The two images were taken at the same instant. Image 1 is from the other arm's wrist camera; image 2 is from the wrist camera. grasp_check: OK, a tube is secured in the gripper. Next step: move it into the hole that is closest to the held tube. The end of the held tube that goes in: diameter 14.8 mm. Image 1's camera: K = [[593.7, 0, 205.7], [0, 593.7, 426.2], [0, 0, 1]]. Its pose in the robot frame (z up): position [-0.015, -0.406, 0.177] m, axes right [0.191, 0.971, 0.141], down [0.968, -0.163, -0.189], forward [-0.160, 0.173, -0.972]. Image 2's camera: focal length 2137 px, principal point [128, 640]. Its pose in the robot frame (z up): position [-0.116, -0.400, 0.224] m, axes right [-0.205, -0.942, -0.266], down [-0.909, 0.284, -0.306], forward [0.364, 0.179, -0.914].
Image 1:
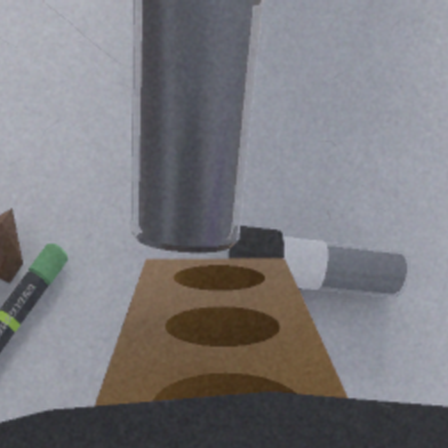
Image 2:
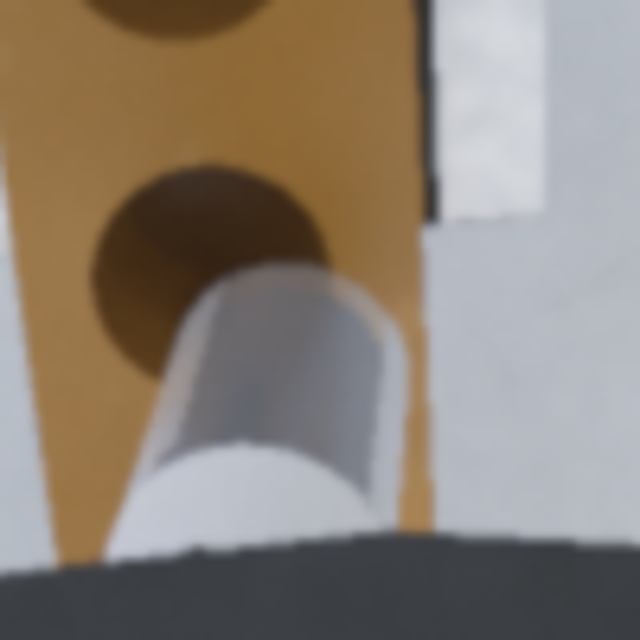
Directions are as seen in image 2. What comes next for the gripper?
Tilt the tube's back end 4° right, pivoting on its tip. Move the tube 6 mm left and 1 mm toward the camera. Then guide it straight in.

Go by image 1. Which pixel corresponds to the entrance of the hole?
[222, 324]

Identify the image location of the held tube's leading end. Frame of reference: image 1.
[184, 240]

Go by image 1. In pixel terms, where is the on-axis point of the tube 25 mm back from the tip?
[196, 19]

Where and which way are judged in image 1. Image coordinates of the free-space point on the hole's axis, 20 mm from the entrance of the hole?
[224, 174]

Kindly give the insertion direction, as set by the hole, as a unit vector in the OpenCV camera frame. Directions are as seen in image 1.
[0.00, 0.87, 0.50]

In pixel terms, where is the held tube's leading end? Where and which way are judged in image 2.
[290, 369]

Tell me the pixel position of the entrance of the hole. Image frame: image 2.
[211, 282]

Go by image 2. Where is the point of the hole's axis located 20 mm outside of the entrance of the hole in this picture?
[199, 403]

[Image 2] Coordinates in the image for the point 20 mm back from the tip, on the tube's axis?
[262, 512]

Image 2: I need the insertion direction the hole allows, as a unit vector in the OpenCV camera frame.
[0.07, -0.51, 0.86]

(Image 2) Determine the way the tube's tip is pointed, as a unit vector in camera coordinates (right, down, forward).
[0.14, -0.51, 0.85]

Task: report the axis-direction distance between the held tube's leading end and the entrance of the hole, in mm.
11 mm

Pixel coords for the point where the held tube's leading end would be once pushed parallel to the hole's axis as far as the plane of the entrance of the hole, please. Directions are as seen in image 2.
[291, 302]

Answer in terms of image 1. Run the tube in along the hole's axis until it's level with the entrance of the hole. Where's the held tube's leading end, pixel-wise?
[185, 320]

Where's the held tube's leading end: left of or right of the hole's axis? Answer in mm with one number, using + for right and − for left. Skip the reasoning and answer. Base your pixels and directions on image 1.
-5
